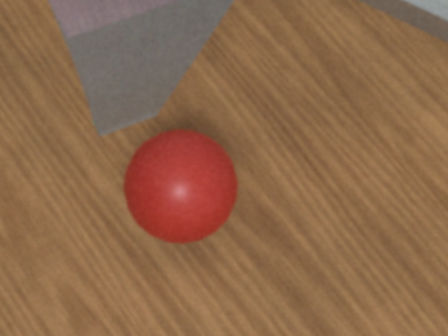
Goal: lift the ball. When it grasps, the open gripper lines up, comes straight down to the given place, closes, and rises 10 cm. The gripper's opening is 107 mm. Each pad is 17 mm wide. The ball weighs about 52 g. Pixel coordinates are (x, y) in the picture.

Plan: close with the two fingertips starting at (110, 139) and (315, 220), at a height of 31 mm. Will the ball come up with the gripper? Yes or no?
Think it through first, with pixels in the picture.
Way in: clear.
The fingers overlap it by 24 mm from their tips.
Width at the pads: 53 mm
Once gripped, the pads press on it about 10° from head-on.
Weight: about 52 g
Center of mass: (180, 186), 8 mm horizontally from the middle of where it's gripped
The pads can hold that.
Answer: Yes
